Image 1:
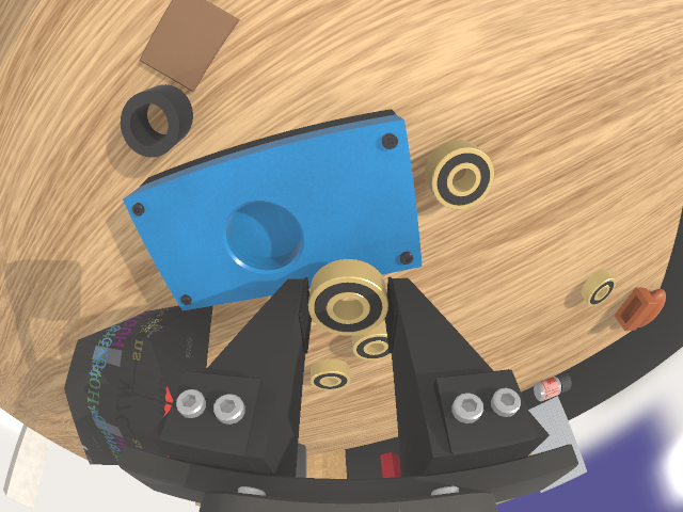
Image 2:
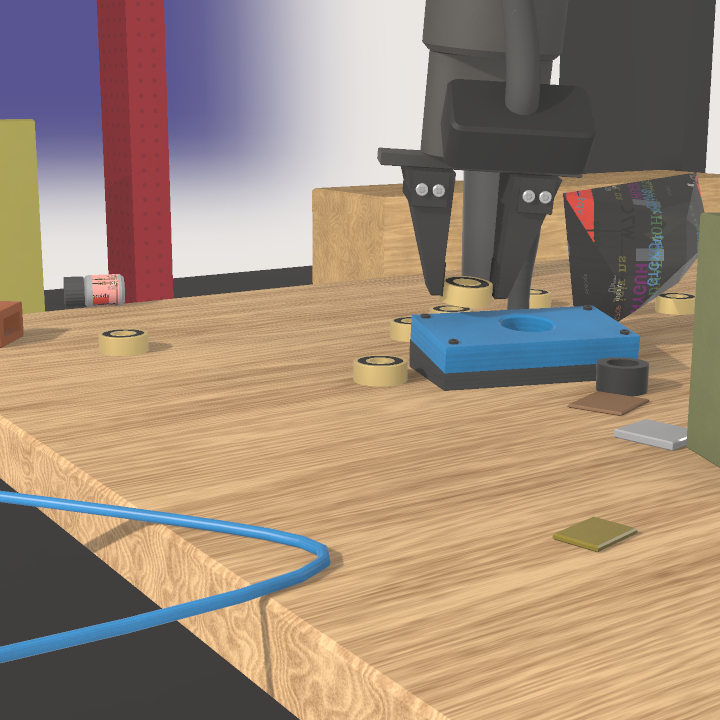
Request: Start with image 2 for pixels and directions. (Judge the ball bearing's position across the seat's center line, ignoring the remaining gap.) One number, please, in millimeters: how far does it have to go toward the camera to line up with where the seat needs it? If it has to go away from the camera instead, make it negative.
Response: +12 mm
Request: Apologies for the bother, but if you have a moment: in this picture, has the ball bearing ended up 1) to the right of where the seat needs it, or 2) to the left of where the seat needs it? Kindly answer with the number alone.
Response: 2
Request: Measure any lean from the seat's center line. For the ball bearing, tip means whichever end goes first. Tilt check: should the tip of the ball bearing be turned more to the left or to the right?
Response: right
